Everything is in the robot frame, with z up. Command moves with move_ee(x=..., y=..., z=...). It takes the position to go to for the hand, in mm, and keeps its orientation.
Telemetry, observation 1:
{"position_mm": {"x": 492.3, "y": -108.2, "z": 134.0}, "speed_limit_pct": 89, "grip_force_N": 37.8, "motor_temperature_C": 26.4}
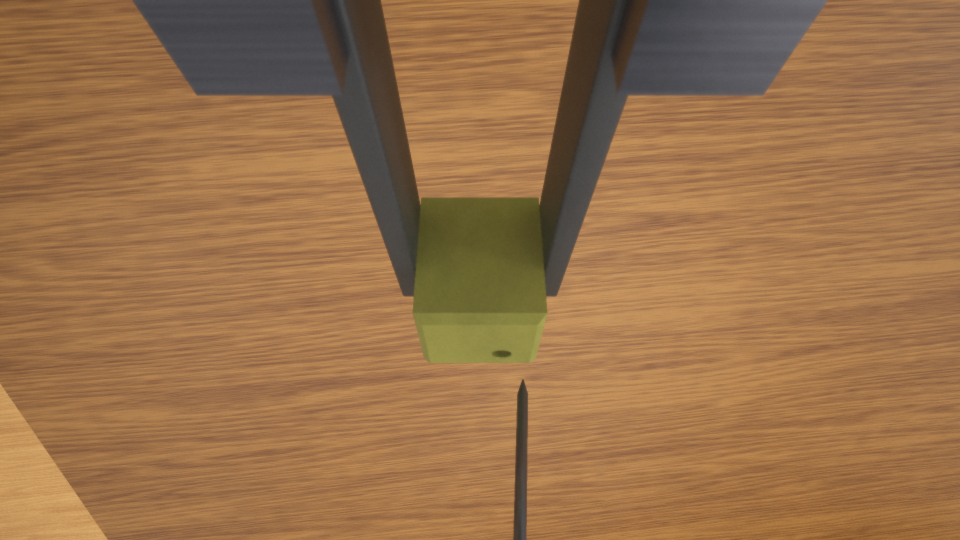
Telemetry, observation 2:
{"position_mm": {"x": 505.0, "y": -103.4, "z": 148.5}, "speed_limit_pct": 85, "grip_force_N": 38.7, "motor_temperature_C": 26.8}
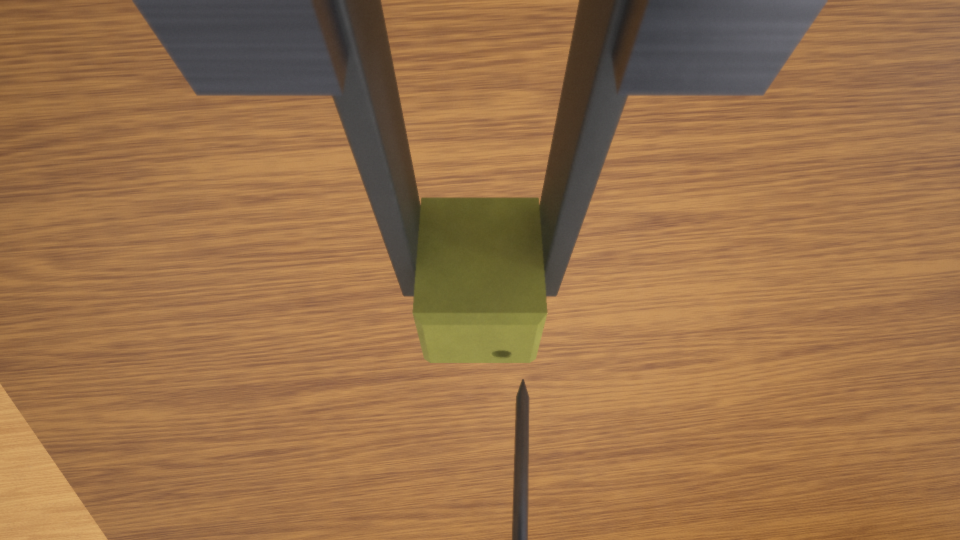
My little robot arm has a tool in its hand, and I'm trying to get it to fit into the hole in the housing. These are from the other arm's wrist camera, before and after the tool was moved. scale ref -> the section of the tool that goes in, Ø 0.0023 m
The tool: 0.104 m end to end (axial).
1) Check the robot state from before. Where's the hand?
{"x": 505.0, "y": -103.4, "z": 148.5}
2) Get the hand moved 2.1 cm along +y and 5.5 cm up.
move_ee(x=505.0, y=-82.4, z=203.5)
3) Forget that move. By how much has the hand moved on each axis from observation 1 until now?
{"x": 12.7, "y": 4.8, "z": 14.5}
